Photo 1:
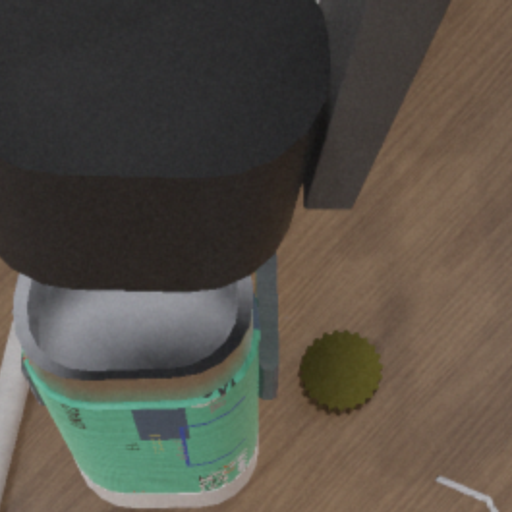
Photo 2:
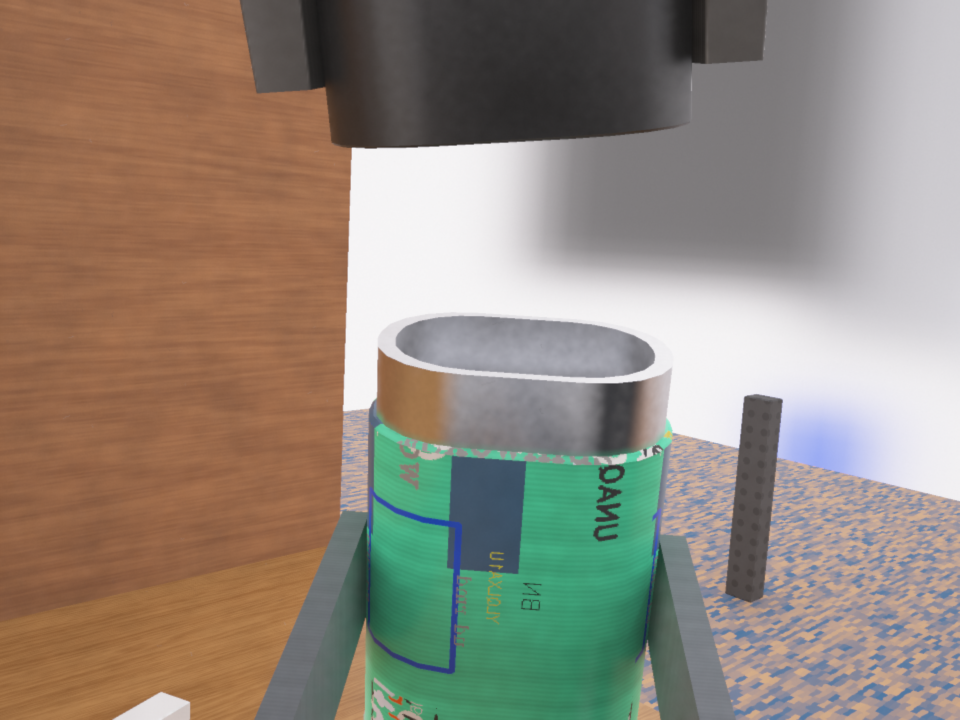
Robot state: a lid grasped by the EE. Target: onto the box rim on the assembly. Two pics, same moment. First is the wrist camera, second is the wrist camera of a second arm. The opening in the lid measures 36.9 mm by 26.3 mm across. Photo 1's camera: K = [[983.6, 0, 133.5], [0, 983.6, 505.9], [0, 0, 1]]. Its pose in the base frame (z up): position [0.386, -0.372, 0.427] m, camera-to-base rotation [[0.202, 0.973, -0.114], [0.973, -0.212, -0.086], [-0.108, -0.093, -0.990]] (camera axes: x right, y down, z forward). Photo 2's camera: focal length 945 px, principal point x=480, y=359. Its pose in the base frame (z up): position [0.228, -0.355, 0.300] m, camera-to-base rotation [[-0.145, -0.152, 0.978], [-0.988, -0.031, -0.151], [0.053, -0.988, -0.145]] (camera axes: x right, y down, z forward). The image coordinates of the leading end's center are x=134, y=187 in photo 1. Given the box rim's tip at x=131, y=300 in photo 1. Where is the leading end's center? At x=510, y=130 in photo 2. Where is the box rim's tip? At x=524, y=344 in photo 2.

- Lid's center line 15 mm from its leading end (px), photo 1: x=134, y=107
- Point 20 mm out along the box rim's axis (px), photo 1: x=113, y=227
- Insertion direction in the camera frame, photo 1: [0.11, 0.27, 0.96]
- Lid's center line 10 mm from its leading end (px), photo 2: x=505, y=36
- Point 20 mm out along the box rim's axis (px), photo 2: x=536, y=178
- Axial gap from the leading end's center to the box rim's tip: 25.4 mm
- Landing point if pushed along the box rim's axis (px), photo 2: x=497, y=347
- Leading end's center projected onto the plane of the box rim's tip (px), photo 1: x=153, y=286

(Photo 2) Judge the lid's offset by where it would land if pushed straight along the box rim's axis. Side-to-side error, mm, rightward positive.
-3.3 mm

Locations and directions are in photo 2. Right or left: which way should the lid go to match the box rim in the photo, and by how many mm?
Right, 3.3 mm

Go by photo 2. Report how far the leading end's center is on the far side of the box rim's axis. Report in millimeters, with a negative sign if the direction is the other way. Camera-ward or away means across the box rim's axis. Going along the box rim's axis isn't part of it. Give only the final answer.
-2.1

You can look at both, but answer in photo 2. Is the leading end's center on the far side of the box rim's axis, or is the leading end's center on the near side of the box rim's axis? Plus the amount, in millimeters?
2.1 mm to the near side

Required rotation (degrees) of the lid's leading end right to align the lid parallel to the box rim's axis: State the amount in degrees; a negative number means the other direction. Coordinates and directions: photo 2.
-7

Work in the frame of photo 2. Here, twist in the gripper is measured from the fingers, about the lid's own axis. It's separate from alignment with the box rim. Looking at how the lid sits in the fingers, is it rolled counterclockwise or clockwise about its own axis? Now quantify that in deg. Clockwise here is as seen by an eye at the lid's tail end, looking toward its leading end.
2 deg clockwise

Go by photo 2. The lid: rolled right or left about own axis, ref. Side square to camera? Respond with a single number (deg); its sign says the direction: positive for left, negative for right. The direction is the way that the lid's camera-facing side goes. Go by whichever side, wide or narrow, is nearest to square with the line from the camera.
3

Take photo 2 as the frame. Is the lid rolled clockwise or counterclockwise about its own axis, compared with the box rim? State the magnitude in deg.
1 deg clockwise

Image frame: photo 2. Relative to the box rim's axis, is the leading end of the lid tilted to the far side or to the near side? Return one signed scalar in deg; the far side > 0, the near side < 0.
0

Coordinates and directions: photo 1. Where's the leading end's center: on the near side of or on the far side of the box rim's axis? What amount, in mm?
1.4 mm to the far side
